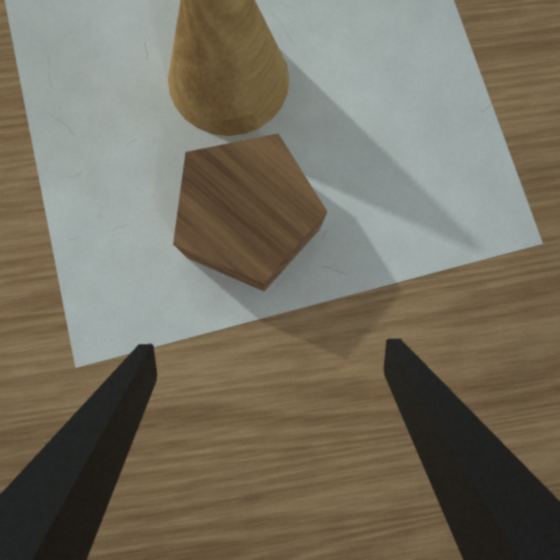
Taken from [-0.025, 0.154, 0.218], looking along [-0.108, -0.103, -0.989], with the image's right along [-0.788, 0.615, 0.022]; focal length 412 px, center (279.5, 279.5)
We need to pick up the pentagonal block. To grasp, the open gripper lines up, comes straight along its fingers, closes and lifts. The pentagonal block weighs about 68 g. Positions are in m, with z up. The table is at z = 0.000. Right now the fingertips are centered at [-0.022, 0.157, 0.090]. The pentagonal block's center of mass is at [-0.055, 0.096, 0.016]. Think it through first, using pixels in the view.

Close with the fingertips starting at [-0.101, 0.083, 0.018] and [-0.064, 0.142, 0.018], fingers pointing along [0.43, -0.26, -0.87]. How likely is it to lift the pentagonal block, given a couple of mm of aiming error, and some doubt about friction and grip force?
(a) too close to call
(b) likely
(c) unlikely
Open fingertips: [301, 142] and [318, 274]
Their height above the table: 0.018 m
Way in: clear.
The fingers overlap it by 0.015 m from their tips.
They meet a corner or a slope.
That's too steep for friction to hold.
Answer: c
